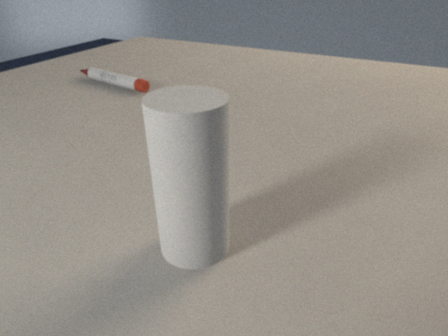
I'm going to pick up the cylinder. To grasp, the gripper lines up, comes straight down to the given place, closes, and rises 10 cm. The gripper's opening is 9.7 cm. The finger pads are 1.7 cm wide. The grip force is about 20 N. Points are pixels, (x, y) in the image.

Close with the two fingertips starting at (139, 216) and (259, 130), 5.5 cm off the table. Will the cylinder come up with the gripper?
Yes
